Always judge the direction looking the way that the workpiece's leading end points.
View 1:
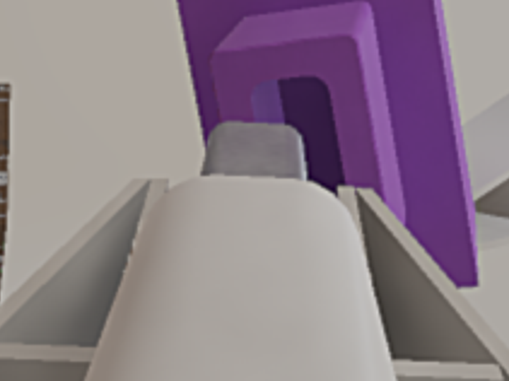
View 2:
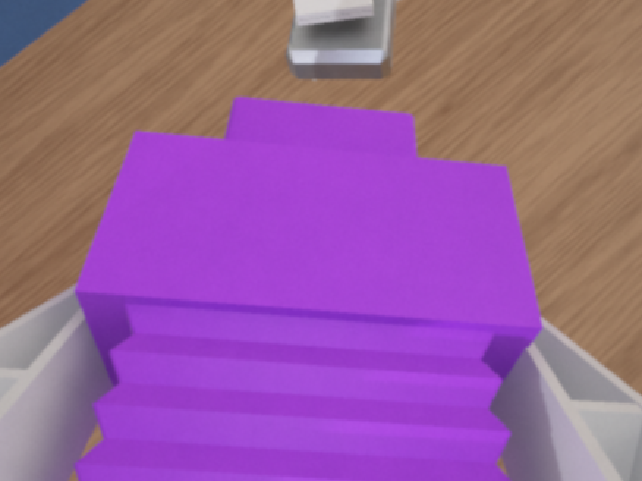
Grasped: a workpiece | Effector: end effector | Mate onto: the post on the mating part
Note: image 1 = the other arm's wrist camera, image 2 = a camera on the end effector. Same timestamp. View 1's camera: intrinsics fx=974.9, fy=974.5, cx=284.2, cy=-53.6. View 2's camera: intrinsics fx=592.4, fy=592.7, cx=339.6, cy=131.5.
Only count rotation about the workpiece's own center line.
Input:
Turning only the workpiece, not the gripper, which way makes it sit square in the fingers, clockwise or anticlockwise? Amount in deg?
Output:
2 degrees anticlockwise
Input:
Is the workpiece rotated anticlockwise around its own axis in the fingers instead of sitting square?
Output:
no
